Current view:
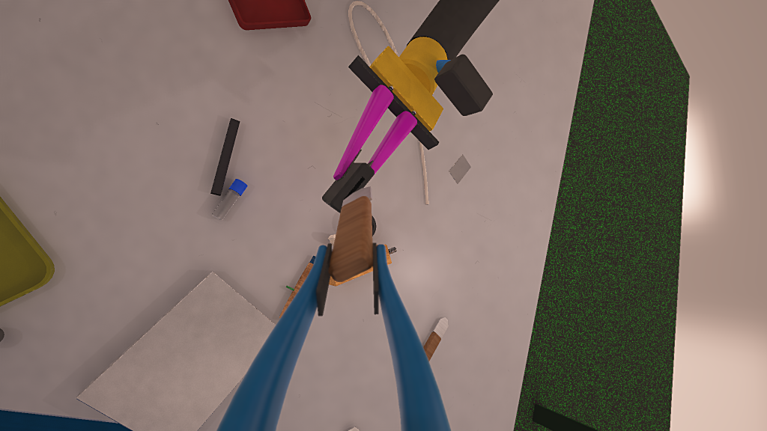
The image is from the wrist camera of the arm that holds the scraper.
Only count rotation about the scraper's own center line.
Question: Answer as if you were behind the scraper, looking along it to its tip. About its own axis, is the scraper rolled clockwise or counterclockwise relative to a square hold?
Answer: counterclockwise
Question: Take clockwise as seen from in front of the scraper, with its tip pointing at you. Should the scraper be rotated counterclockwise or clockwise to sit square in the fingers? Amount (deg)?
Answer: counterclockwise, 28°
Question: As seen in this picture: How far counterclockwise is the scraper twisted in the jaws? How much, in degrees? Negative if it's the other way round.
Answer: +28
